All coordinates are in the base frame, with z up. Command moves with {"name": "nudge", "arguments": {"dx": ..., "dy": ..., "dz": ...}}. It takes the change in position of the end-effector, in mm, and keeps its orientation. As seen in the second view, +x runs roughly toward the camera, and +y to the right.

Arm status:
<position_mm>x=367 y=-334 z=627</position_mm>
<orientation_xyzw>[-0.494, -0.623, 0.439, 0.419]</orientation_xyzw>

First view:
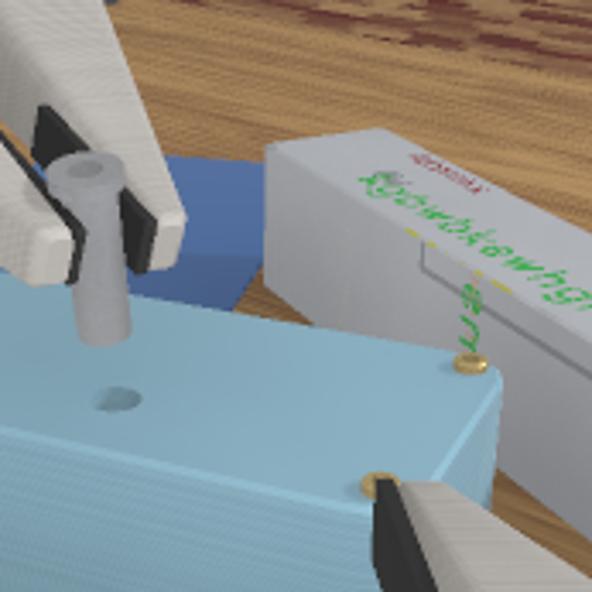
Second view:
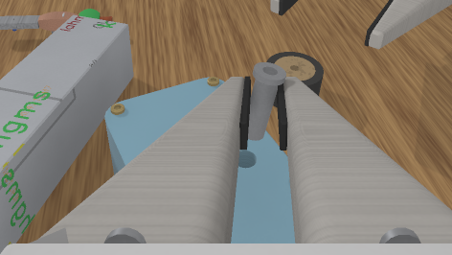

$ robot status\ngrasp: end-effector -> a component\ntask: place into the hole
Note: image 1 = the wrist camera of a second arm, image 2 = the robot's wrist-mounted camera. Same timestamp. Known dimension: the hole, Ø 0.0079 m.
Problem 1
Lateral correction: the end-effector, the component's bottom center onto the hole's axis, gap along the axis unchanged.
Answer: {"name": "nudge", "arguments": {"dx": 2, "dy": -2, "dz": 0}}
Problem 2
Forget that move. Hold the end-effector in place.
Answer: {"name": "nudge", "arguments": {"dx": 0, "dy": 0, "dz": 0}}
